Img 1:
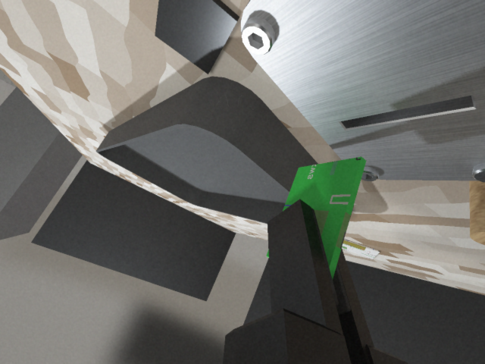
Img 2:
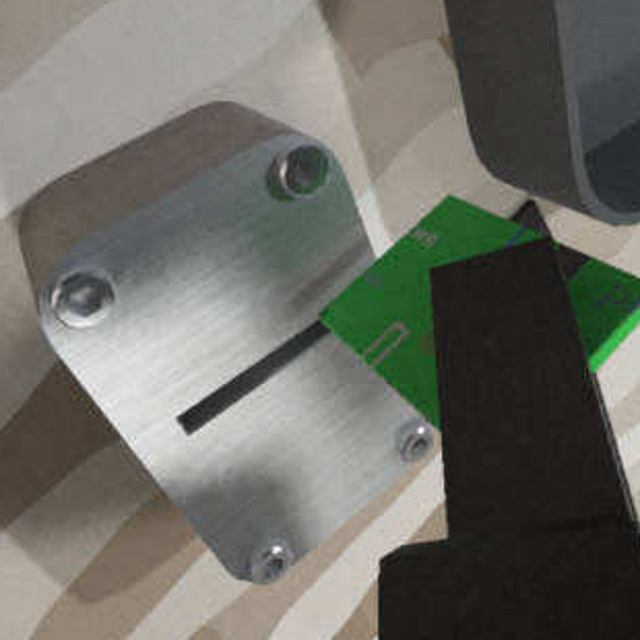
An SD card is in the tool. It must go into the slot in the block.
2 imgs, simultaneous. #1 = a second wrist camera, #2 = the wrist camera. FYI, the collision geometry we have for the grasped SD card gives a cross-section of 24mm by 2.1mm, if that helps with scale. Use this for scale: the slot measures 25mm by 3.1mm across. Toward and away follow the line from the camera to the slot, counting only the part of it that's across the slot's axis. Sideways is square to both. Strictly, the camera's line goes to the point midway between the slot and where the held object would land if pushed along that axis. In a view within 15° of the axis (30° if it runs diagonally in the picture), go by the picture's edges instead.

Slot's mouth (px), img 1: [395, 116]
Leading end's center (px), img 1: [327, 164]
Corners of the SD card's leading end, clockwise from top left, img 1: [298, 167], [361, 156], [366, 160], [303, 170]
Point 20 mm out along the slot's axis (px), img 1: [373, 196]
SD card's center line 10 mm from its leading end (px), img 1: [318, 193]
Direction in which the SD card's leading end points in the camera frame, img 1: [0.38, -0.89, 0.26]
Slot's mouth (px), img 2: [266, 368]
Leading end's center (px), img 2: [387, 256]
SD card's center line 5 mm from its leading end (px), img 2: [409, 271]
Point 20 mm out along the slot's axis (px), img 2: [339, 460]
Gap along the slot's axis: 6.0 mm
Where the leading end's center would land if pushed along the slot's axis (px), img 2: [364, 241]
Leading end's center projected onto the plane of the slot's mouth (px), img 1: [333, 147]

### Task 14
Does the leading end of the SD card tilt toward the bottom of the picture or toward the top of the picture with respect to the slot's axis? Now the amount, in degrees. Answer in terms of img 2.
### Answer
Down, 0.3°

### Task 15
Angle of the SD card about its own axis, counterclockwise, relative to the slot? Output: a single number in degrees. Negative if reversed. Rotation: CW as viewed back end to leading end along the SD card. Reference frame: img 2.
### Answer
10.0

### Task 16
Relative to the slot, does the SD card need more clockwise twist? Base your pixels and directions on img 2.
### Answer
Yes.

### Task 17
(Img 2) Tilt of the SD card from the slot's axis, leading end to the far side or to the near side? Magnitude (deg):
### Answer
Far side, 1.1°

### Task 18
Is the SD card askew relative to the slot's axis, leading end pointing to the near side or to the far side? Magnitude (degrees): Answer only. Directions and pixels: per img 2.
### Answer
Far side, 1.1°

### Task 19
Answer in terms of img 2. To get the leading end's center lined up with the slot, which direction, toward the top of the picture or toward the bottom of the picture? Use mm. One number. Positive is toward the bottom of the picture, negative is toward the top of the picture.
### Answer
21.7

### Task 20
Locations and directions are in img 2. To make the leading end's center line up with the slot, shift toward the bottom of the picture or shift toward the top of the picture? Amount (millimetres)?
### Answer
Down, 21.7 mm

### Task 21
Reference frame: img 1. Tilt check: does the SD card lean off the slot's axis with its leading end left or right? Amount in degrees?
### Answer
Left, 0.7°
